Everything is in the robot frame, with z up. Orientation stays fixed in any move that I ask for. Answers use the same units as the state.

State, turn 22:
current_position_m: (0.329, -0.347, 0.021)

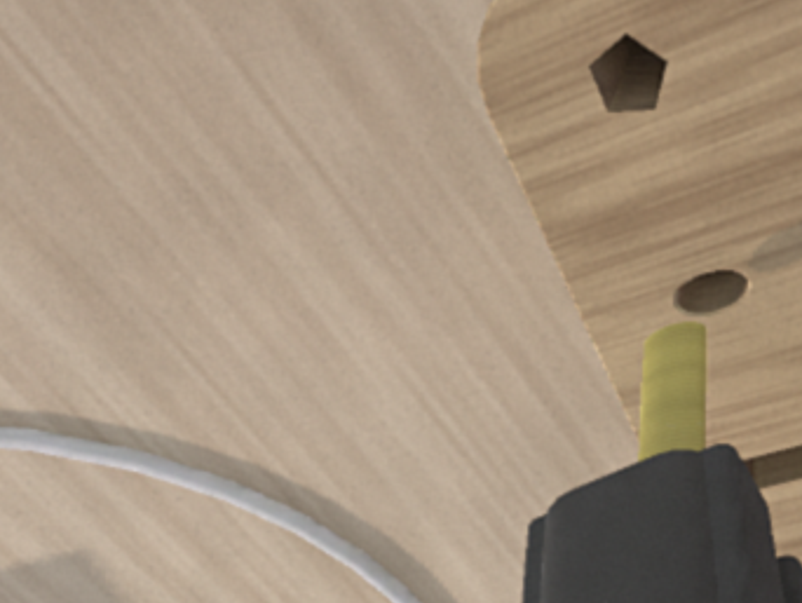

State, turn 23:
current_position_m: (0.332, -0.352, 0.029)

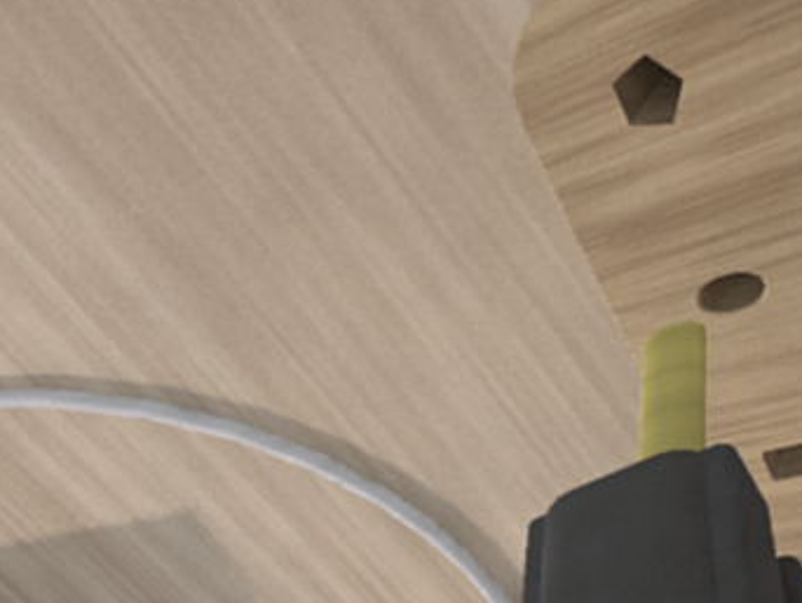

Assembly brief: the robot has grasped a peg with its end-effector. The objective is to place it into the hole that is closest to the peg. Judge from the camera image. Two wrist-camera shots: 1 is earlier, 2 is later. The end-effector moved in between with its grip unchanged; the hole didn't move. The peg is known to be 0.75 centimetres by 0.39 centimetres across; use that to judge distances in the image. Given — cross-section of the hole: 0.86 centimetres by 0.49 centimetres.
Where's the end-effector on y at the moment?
-0.352
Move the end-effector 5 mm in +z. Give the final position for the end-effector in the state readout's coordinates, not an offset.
(0.332, -0.352, 0.034)
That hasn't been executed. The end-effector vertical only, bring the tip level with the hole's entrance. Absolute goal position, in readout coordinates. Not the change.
(0.332, -0.352, 0.014)
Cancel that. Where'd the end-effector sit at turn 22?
(0.329, -0.347, 0.021)
